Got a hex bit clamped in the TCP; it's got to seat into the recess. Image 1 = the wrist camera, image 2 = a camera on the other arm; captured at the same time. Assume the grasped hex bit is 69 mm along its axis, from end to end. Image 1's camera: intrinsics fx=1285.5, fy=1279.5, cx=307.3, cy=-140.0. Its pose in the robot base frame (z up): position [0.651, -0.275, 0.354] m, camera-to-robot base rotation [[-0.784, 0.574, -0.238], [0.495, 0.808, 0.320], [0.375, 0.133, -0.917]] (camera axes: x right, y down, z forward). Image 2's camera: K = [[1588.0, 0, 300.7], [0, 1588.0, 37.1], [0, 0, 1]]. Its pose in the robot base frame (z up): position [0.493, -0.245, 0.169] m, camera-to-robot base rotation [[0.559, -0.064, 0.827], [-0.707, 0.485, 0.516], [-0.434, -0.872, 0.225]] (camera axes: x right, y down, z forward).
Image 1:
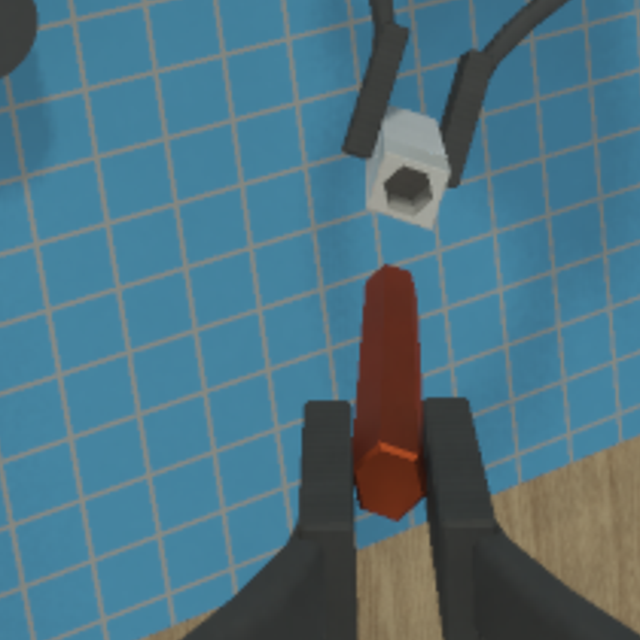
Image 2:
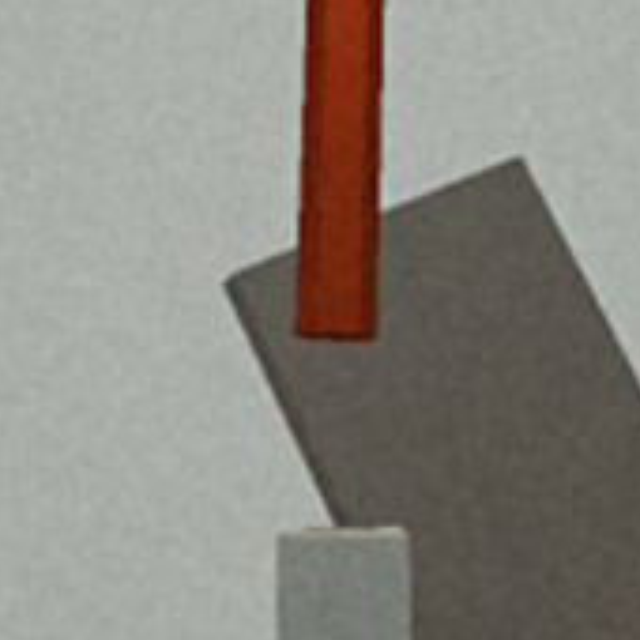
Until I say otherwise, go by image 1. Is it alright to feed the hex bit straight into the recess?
Not yet. Shift the hex bit 4.4 mm right and 10.7 mm closer to the camera. Then push it straight in.
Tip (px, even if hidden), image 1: [391, 289]
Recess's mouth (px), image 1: [408, 191]
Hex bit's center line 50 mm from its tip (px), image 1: [389, 413]
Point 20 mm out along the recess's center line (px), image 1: [412, 223]
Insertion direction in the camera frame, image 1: [0.04, -0.01, 1.00]
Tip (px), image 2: [335, 340]
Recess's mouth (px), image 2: [341, 529]
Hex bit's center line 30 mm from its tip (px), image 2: [343, 62]
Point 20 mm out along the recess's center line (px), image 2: [340, 316]
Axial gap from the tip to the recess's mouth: 18.6 mm
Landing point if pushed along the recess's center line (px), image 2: [336, 524]
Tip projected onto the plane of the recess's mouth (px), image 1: [389, 253]
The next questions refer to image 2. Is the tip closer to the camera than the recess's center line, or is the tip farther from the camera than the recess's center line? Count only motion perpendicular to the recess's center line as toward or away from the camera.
Farther
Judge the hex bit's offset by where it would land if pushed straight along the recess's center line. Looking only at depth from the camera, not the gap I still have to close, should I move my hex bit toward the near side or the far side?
Toward the near side.
